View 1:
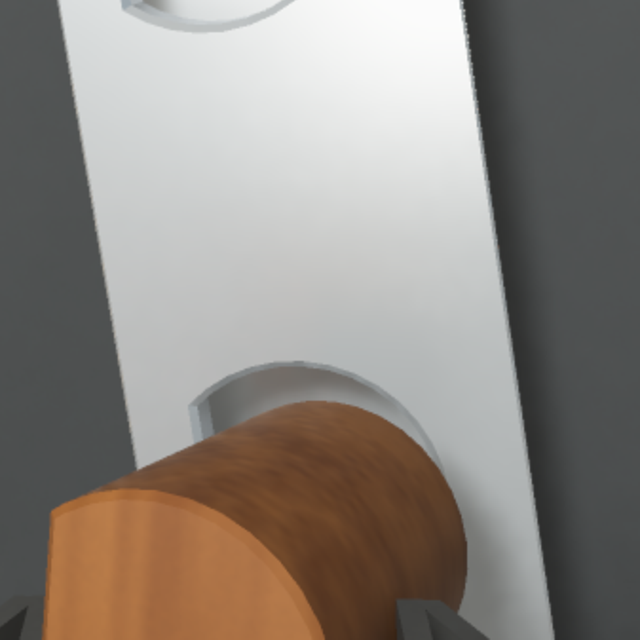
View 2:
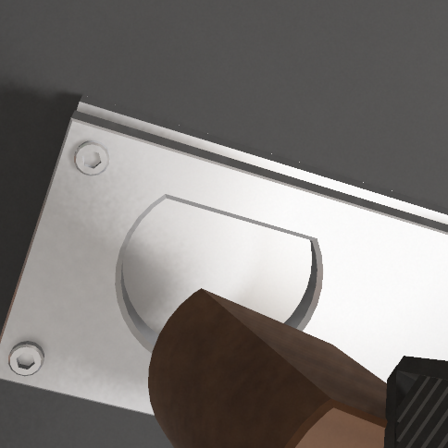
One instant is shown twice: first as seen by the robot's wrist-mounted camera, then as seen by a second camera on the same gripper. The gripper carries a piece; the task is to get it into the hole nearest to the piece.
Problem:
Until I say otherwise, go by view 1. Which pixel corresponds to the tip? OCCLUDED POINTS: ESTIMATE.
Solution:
(326,544)
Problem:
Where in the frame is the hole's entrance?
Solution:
(299,506)
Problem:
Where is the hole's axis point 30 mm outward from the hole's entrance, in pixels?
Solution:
(269,620)
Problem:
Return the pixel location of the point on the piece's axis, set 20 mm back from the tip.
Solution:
(269,592)
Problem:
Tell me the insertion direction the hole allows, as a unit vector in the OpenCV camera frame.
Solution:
[0.16, -0.11, 0.98]
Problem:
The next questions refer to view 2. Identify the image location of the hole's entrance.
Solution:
(221,277)
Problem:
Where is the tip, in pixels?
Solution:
(243,366)
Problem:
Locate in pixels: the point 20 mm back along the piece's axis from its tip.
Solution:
(288,411)
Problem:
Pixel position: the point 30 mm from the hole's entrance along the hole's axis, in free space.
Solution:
(232,345)
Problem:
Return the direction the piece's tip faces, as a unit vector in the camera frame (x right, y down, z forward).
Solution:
[-0.42, -0.08, 0.90]
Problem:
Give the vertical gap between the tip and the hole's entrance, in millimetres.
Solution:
22.3 mm
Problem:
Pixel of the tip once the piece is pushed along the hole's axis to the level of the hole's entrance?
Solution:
(233,314)
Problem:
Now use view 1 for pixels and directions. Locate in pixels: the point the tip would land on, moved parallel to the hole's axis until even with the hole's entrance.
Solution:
(342,468)
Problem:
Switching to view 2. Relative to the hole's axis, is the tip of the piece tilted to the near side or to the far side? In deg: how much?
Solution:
Far side, 2.9°
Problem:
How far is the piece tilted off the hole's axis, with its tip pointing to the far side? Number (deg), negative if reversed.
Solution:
2.9
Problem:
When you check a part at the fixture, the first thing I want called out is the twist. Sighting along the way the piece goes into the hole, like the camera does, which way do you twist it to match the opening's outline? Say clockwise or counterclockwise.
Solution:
counterclockwise
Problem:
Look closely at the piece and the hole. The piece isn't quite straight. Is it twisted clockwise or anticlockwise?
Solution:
clockwise
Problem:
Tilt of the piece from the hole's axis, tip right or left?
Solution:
Left
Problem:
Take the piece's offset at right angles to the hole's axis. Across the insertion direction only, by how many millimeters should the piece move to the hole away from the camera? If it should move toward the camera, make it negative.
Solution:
-7.5 mm
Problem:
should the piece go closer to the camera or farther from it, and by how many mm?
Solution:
closer to the camera, 7.5 mm
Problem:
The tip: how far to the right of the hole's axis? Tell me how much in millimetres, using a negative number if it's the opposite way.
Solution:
1.0
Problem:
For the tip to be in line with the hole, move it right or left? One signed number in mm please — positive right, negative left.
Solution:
-1.0
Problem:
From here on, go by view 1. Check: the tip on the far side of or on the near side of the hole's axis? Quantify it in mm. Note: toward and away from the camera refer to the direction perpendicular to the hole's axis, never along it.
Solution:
Near side, 6.4 mm
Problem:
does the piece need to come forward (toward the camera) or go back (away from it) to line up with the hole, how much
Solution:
back, 6.4 mm
